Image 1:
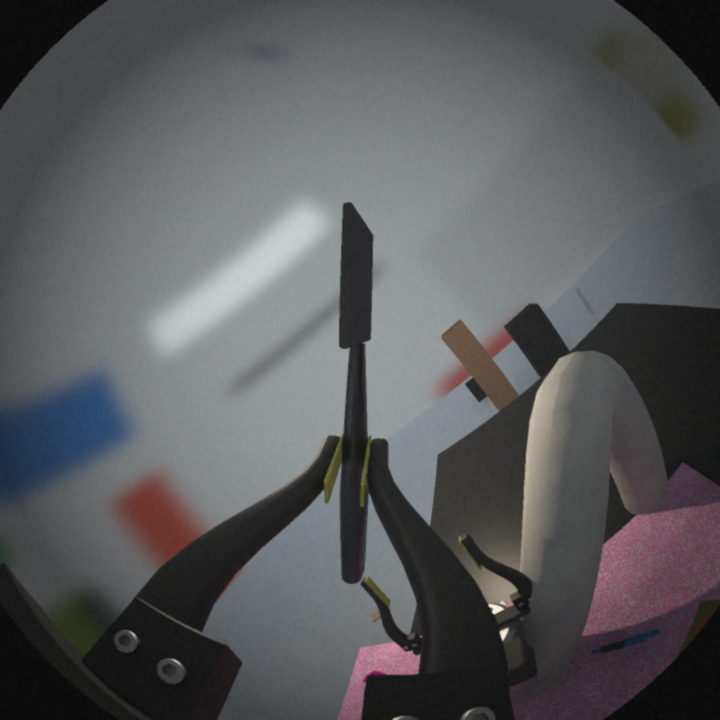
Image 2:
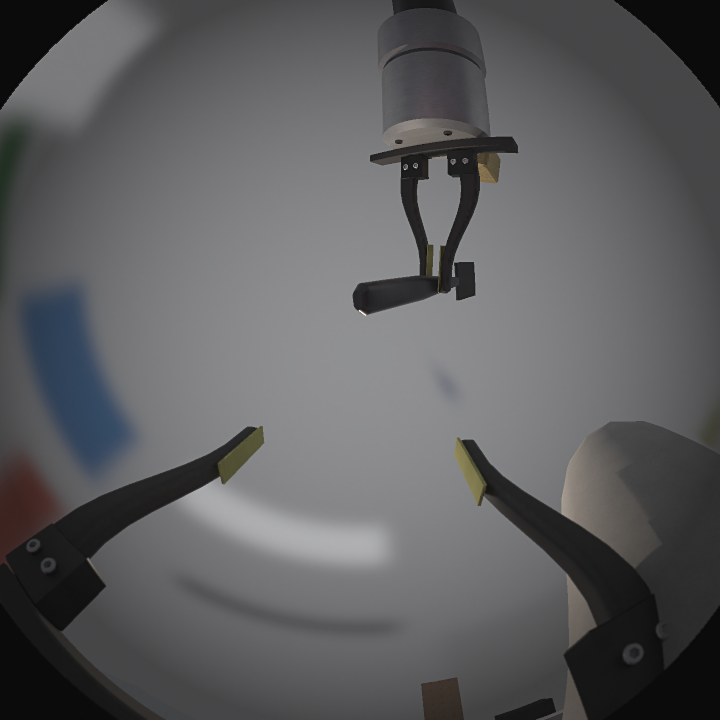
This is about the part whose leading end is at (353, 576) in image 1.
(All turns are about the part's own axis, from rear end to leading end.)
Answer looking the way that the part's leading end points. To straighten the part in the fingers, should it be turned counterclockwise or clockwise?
Counterclockwise
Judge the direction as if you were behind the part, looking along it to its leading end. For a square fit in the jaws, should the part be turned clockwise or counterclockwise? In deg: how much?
8 deg counterclockwise
